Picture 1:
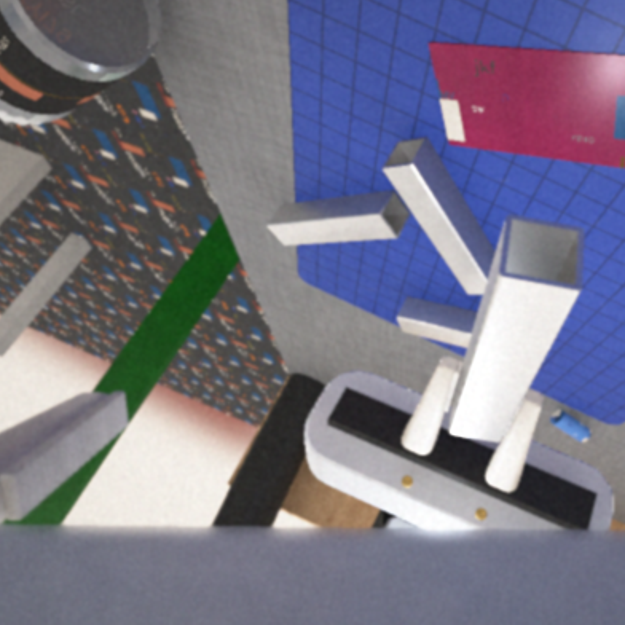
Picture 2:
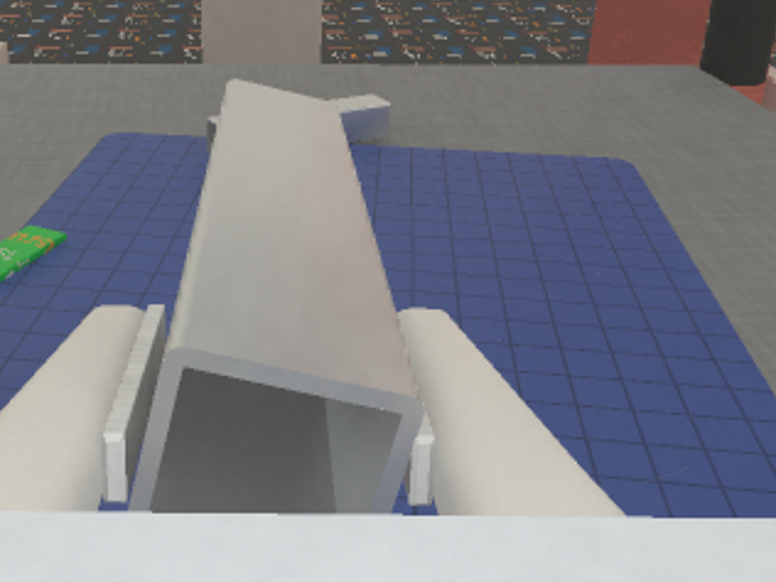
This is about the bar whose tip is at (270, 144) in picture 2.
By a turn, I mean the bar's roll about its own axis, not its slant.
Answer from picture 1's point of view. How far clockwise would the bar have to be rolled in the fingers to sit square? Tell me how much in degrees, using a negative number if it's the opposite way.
+13
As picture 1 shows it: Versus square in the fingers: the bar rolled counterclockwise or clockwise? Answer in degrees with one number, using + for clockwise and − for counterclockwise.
-13
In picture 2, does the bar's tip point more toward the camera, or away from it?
Away
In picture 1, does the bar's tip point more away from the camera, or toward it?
Toward
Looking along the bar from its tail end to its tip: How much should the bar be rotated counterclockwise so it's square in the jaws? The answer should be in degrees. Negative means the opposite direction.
+13
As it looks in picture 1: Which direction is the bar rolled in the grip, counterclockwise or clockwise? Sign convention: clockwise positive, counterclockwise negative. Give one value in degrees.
-13
